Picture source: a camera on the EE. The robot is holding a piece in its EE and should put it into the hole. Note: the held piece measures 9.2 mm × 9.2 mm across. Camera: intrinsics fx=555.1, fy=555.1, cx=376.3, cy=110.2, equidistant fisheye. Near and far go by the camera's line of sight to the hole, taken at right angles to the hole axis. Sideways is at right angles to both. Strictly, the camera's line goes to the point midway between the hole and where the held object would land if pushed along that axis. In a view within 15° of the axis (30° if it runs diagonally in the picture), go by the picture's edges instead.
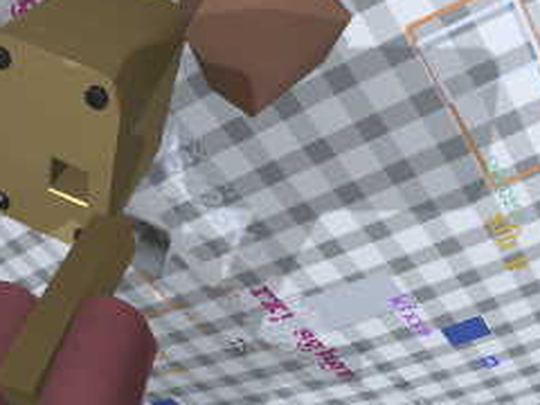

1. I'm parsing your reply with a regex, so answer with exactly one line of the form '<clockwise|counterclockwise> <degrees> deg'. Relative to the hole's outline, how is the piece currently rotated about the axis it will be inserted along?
counterclockwise 23 deg

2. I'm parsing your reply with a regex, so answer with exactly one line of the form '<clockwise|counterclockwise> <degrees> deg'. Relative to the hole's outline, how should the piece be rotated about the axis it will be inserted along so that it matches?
clockwise 23 deg

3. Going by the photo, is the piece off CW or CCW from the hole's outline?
It's off 23° CCW.

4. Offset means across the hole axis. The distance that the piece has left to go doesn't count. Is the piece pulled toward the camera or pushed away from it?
pushed

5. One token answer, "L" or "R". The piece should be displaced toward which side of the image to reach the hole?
L

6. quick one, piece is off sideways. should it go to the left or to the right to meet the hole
to the left

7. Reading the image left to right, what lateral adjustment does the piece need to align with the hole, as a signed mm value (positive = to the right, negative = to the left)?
-15.3 mm

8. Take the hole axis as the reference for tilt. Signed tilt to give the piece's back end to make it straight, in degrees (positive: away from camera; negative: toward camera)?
+2°
